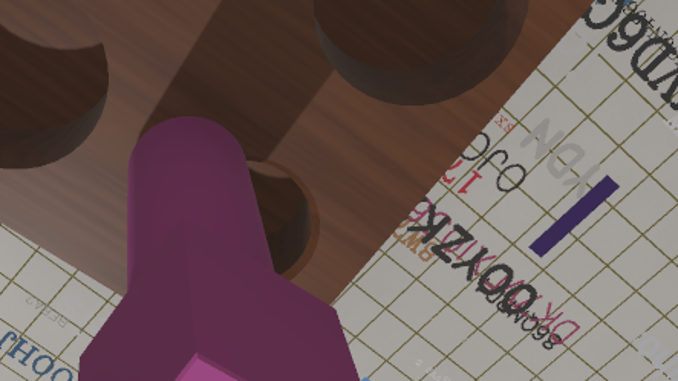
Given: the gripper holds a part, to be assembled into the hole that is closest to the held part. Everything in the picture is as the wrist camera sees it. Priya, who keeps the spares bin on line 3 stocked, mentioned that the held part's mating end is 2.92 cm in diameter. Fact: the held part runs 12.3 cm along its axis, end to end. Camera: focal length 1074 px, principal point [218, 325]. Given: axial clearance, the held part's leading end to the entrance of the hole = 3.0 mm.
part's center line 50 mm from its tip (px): [198, 265]
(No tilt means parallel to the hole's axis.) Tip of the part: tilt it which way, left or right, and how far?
5° to the right
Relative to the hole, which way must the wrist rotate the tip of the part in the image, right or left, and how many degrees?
Right, 5 degrees
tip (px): [187, 173]
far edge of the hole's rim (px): [239, 288]
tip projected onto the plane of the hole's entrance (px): [188, 169]
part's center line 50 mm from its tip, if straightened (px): [176, 266]
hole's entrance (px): [243, 228]
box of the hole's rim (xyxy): [175, 163, 311, 288]
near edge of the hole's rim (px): [247, 163]
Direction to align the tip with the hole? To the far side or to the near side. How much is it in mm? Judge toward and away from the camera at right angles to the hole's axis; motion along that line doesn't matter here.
far side, 15 mm
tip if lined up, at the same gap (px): [243, 233]
